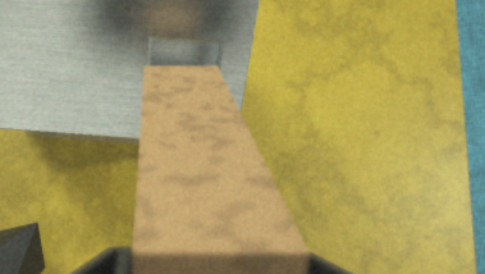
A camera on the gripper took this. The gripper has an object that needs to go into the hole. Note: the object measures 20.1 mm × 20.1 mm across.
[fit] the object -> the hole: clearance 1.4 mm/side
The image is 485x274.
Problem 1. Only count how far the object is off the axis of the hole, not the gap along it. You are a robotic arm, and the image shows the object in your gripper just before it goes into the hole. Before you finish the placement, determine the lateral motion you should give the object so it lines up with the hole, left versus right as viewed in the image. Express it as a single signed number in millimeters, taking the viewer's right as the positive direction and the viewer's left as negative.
+2.6 mm
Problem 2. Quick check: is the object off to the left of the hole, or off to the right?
It's off to the left.
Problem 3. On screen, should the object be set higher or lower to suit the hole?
lower
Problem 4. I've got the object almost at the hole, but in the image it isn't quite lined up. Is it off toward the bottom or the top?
top
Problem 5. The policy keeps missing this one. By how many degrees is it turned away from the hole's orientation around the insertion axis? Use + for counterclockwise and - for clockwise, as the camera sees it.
4°
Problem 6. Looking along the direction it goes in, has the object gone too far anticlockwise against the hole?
Yes
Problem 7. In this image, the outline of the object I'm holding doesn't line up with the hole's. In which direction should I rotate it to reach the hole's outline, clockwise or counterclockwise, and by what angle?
Clockwise, 4°.
